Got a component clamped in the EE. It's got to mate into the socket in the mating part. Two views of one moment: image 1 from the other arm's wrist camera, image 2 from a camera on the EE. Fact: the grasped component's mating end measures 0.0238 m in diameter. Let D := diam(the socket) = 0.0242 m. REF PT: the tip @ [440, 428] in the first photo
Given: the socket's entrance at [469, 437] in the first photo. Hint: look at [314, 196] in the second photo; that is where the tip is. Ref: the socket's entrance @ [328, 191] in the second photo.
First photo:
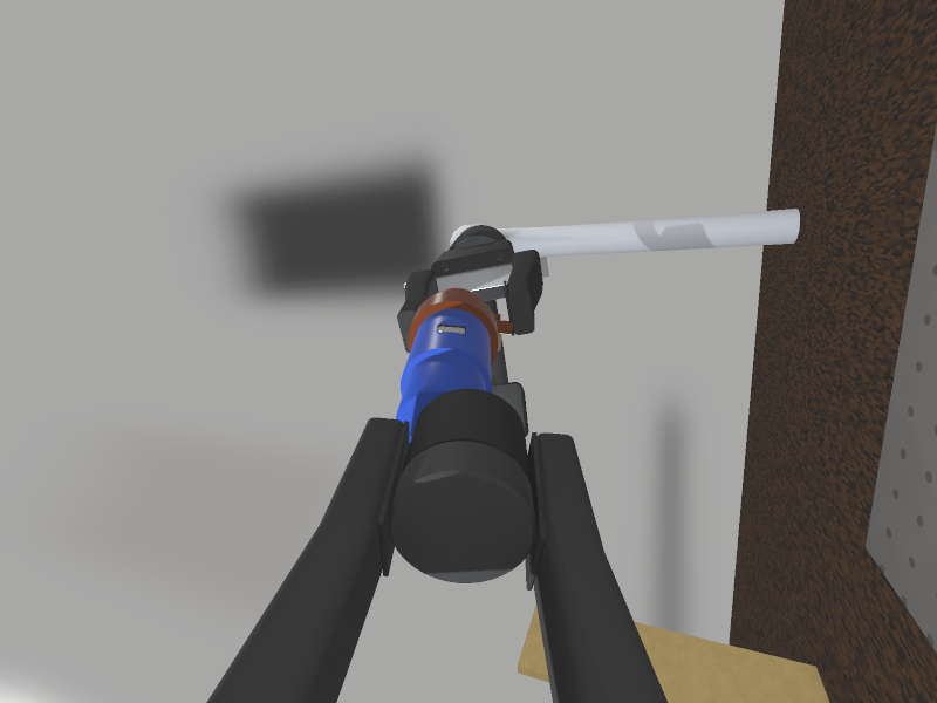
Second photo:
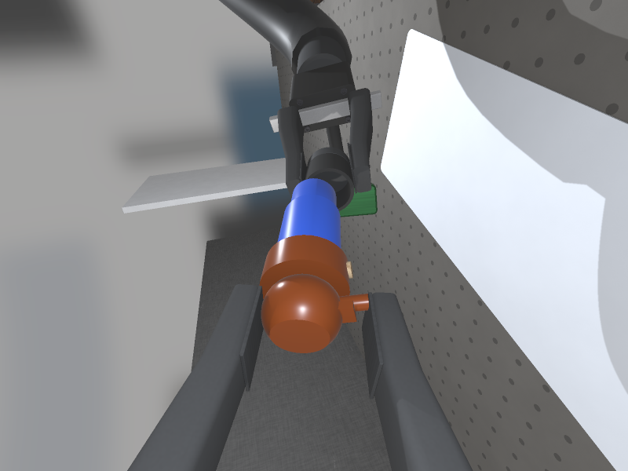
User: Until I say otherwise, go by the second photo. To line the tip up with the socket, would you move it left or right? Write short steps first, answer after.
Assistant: Tip at [314, 196], socket at [328, 191]
Gap along the axis ≈ 3.6 mm
Pushed straight in, it lands at [314, 193]
Its miss has a component of 14.0 px left
Scale that way ≈ 1.81 px/mm
Offset = 14.0 / 1.81 = 7.7 mm
Final answer: Right
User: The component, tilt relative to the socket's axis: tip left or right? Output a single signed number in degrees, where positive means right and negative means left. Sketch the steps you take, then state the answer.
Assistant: Tip at [314, 196]
50 mm back along its center line: [307, 261]
If it were straight, that would be at [309, 257]
The difference has a component of 1.4 px left
At about 2.44 px/mm, that's 1.4 / 2.44 = 0.6 mm
Its tail end leans asin(0.6 / 50) = 1° that way, so its tip points right
Final answer: 1
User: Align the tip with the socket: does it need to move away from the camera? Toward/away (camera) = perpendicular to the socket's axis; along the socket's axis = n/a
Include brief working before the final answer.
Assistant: Tip at [314, 196], socket at [328, 191]
Gap along the axis ≈ 3.6 mm
Pushed straight in, it lands at [314, 193]
Its miss has a component of 2.6 px away from the camera
Scale that way ≈ 1.61 px/mm
Offset = 2.6 / 1.61 = 1.6 mm
Final answer: No
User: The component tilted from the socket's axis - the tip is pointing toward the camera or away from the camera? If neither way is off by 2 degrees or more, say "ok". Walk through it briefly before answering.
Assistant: Tip at [314, 196]
50 mm back along its center line: [307, 261]
If it were straight, that would be at [309, 257]
The difference has a component of 4.0 px away from the camera
At about 1.83 px/mm, that's 4.0 / 1.83 = 2.2 mm
Its tail end leans asin(2.2 / 50) = 3° that way, so its tip points toward the camera
Final answer: Toward
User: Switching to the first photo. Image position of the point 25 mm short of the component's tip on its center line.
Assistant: [447, 381]
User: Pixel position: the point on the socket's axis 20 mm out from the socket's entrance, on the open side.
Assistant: [472, 398]
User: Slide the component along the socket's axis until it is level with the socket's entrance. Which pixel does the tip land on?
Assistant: [438, 436]
